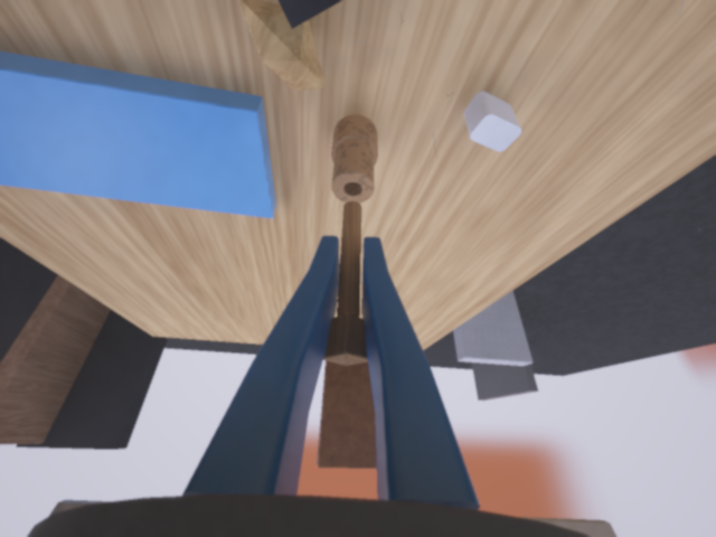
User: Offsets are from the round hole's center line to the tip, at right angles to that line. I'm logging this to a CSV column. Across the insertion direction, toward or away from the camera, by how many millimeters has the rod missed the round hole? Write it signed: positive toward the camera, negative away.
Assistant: -1.5
